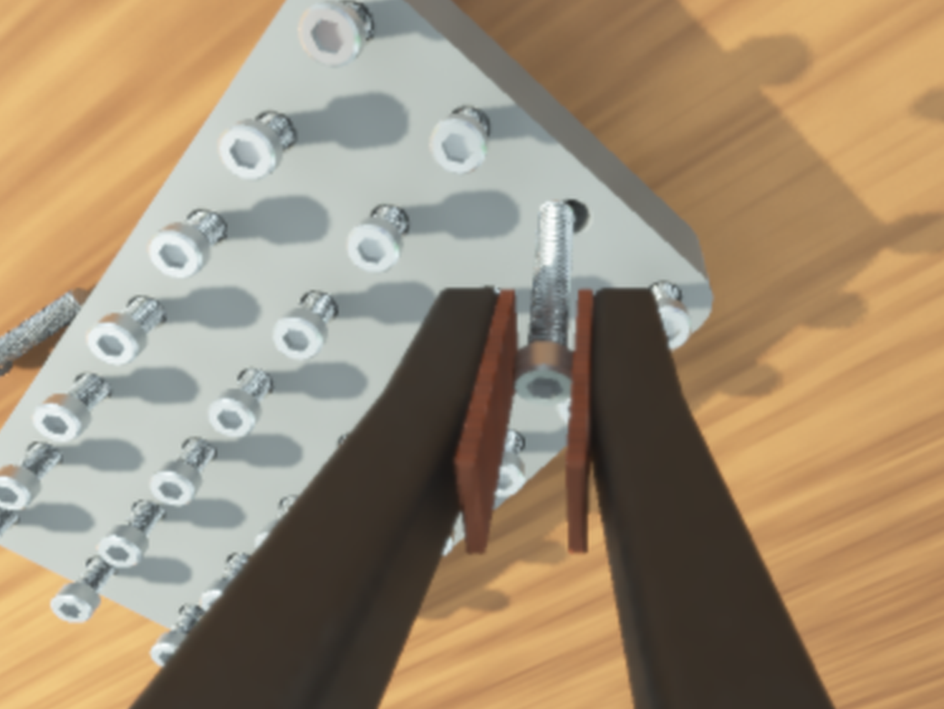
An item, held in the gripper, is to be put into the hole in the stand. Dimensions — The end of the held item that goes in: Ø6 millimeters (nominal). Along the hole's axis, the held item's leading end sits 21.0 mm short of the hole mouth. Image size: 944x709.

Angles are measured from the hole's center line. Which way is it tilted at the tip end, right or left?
left
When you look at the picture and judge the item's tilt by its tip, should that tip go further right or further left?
The tip should go further right.
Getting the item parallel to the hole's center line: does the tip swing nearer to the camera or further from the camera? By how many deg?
further, 20°
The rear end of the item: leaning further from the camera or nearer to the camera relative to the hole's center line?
further
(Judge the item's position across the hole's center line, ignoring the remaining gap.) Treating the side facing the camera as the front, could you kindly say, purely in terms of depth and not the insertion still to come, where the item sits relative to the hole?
In front of it
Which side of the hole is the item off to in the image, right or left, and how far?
Left, 2.9 mm
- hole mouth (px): [572, 217]
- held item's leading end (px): [556, 213]
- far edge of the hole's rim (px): [570, 234]
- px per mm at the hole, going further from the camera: 5.0
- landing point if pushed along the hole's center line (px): [562, 175]
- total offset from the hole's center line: 8.4 mm
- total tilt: 20°
